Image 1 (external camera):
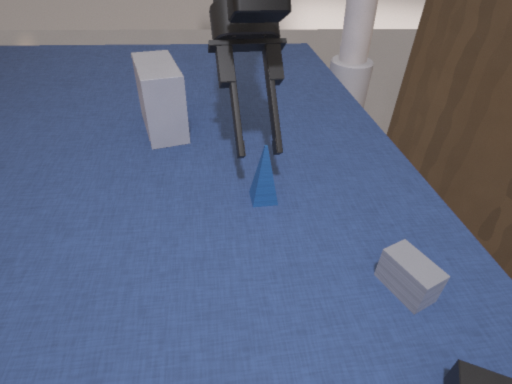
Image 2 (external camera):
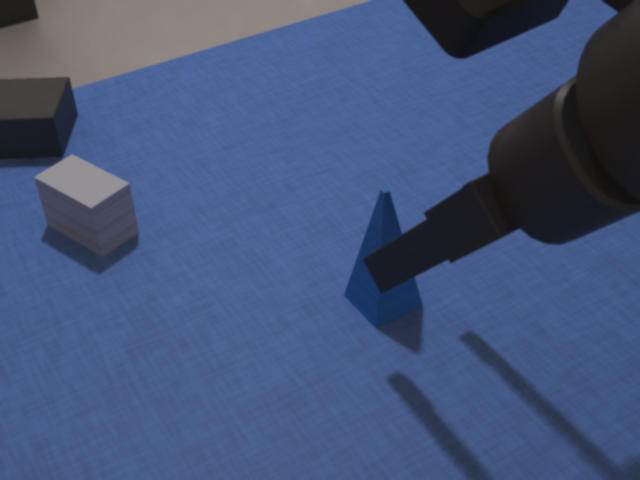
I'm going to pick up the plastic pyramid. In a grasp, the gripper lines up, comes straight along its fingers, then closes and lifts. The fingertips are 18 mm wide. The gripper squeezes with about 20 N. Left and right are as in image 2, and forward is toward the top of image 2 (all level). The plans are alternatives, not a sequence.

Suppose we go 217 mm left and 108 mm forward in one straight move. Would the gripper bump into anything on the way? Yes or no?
Yes

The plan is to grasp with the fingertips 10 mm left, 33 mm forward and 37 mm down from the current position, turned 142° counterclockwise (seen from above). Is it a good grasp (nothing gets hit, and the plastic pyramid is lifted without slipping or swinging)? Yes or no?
No

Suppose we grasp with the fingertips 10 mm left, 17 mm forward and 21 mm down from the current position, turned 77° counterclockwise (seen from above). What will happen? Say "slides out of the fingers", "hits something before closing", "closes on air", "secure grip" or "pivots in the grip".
secure grip

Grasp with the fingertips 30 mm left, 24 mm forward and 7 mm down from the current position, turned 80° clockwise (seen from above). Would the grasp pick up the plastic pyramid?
No

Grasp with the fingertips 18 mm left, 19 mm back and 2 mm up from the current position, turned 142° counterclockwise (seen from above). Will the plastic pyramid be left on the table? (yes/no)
yes

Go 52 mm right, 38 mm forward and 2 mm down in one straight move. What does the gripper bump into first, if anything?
Nothing

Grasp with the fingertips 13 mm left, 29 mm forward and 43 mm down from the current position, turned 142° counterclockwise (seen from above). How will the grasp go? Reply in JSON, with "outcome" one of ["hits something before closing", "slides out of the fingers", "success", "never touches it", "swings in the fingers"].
{"outcome": "hits something before closing"}

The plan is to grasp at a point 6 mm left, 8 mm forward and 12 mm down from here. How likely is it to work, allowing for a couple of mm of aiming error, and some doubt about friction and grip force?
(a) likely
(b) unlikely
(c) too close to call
c

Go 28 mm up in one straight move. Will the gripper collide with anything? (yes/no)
no
